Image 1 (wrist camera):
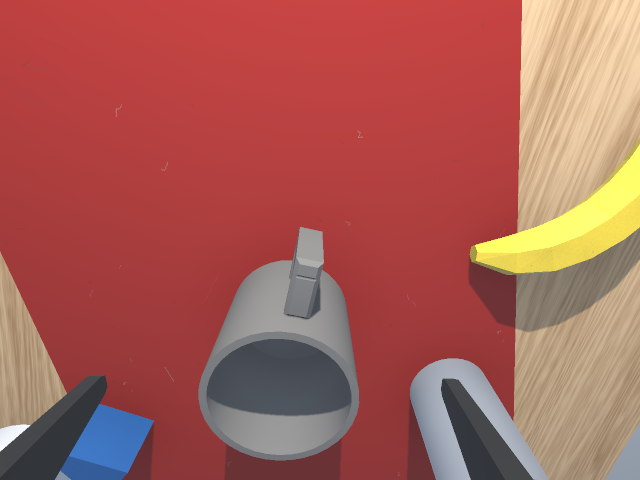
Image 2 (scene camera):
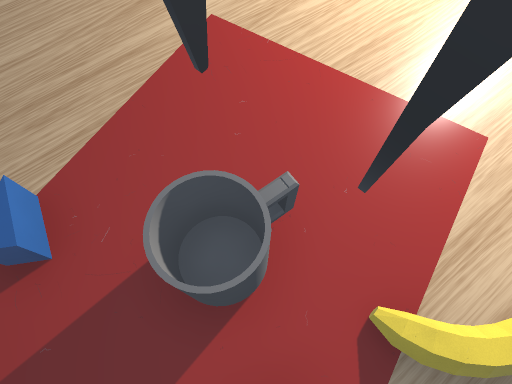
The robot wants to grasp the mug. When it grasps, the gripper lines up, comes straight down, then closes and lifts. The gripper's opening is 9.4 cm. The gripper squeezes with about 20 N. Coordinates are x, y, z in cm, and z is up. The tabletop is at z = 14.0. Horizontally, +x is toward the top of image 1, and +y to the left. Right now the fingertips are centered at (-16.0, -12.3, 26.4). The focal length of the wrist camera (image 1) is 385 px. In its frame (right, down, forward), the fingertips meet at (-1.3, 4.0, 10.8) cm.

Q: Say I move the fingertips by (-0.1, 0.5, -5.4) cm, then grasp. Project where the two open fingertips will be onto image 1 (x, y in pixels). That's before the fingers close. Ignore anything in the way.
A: (163, 293) and (390, 296)

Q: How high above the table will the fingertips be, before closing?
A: 6.9 cm

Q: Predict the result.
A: The fingers miss it, and close on air.
